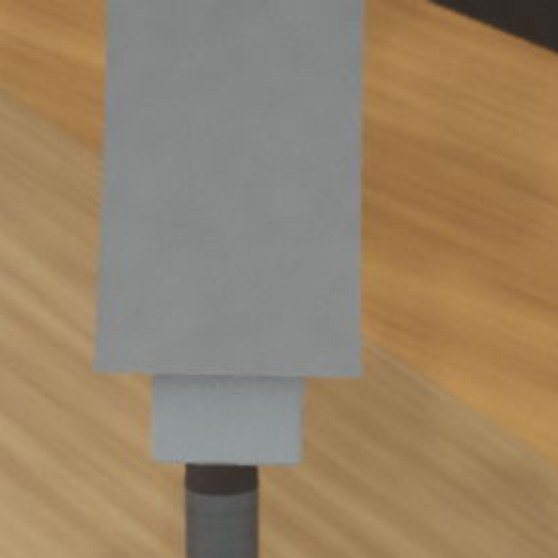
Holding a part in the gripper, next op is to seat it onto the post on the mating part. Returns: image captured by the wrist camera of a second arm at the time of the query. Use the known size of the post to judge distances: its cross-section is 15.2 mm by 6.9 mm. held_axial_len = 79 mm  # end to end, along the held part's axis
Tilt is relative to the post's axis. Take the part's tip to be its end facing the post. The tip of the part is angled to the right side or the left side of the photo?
It is angled to the left side.
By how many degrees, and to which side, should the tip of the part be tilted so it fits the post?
2° to the right
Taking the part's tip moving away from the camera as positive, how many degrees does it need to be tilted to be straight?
2°
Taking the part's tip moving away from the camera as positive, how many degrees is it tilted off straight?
-2°
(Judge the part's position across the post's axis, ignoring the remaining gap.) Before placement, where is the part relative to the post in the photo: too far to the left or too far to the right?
It's too far to the right.
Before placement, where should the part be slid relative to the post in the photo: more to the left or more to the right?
It should be slid more to the left.
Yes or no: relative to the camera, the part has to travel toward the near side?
No
